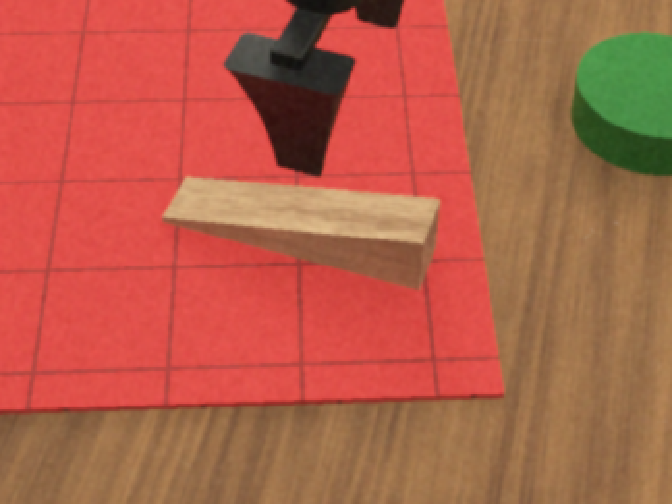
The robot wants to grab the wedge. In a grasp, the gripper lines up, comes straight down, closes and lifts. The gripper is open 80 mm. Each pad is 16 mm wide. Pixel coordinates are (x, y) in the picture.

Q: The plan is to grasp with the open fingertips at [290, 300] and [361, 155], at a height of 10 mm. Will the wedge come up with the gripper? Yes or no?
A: Yes
